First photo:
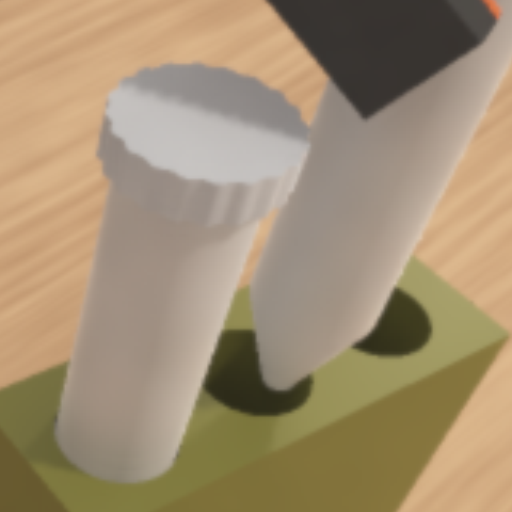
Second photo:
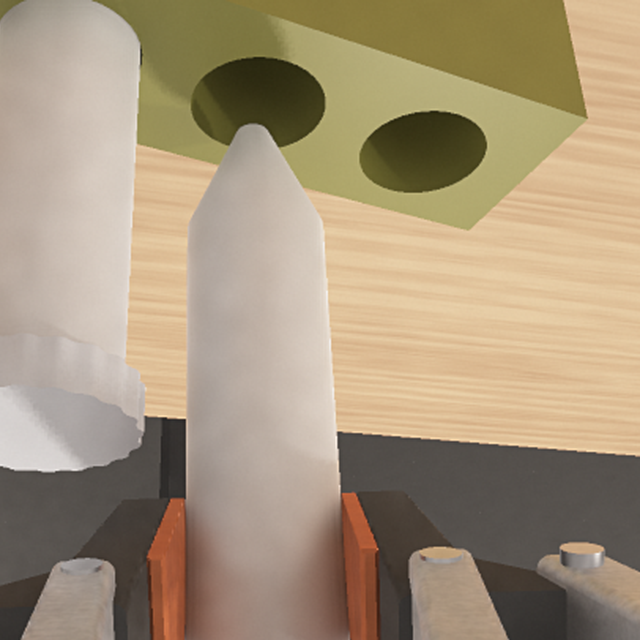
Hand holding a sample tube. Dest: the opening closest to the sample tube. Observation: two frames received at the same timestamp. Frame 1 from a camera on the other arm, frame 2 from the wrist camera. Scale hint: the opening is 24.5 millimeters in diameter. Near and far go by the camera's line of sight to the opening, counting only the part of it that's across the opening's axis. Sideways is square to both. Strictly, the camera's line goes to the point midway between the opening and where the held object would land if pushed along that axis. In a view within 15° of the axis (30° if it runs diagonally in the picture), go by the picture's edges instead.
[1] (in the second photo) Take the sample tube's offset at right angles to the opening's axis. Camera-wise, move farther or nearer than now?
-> Nearer
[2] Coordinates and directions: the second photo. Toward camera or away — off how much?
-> 5.2 mm away from the camera.
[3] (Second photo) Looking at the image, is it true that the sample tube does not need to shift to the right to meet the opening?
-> No
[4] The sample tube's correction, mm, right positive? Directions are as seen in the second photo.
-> 1.1 mm
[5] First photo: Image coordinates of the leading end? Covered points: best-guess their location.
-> [276, 379]
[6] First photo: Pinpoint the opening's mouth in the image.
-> [252, 371]
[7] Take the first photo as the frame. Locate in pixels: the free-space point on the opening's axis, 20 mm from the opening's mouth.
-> [282, 298]
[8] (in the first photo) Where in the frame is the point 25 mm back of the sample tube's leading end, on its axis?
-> [319, 285]
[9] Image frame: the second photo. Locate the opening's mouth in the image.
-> [258, 106]
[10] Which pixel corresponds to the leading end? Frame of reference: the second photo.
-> [252, 134]
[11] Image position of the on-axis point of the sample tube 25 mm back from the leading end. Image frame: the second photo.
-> [255, 248]
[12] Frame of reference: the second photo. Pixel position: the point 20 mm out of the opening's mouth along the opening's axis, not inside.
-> [260, 196]
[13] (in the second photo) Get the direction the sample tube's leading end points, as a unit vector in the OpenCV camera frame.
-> [-0.03, -0.90, 0.44]
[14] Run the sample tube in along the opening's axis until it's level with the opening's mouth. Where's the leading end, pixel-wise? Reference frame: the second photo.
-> [252, 126]
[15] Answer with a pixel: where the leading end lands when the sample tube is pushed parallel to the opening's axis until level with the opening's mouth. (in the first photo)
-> [274, 386]
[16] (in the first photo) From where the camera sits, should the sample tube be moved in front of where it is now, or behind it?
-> behind
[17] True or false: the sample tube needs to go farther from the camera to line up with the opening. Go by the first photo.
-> True
